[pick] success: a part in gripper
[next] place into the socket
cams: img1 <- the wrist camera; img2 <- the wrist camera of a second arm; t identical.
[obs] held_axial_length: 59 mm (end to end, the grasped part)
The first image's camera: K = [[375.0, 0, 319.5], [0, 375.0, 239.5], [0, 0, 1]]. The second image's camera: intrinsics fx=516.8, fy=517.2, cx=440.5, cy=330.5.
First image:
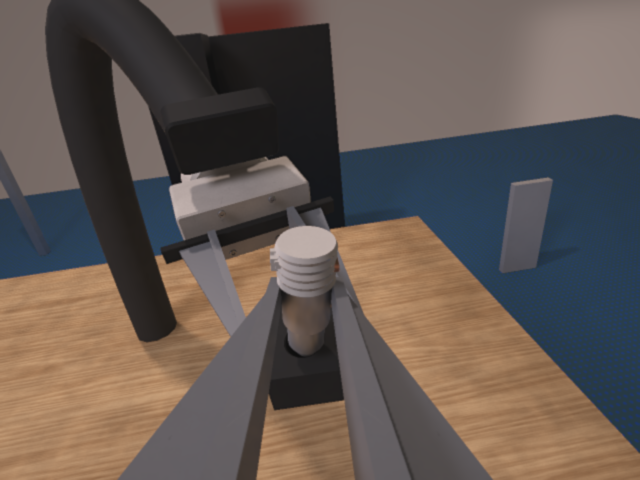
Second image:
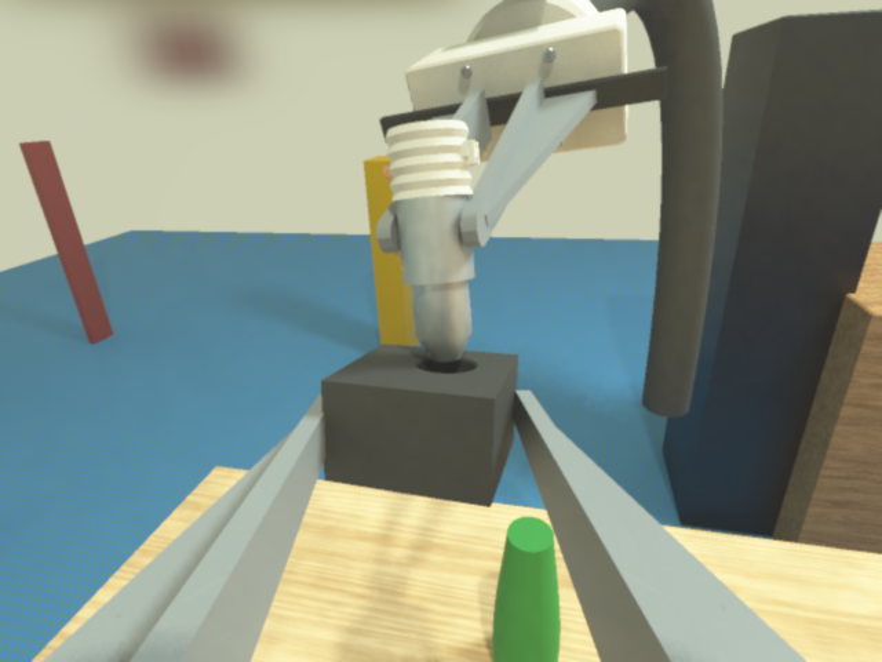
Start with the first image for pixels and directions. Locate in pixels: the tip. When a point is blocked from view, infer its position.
(306, 348)
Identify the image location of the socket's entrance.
(302, 341)
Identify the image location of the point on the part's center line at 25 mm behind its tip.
(306, 309)
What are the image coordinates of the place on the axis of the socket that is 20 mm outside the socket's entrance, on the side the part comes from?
(297, 312)
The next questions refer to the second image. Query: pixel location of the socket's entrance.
(446, 364)
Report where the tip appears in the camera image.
(445, 358)
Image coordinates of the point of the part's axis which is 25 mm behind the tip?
(437, 265)
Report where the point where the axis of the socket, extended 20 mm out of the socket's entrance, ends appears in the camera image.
(447, 288)
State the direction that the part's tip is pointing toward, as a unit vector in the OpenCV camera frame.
[0.09, 0.98, 0.19]
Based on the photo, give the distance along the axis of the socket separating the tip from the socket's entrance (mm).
0.6
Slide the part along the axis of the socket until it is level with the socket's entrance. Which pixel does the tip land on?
(445, 360)
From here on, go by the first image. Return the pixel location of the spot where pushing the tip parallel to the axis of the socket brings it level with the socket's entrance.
(306, 348)
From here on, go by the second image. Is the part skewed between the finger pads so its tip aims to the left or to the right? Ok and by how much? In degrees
0°
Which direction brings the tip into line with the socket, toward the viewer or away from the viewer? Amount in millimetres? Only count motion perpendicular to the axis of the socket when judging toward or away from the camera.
4.3 mm toward
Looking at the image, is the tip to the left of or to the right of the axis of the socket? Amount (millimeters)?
0.1 mm left
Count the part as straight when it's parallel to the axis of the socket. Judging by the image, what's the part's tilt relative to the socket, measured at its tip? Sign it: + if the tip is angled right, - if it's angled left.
6°
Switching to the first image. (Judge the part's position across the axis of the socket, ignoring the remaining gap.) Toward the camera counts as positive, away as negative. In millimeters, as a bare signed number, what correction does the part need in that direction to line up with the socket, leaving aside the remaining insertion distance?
-4.2
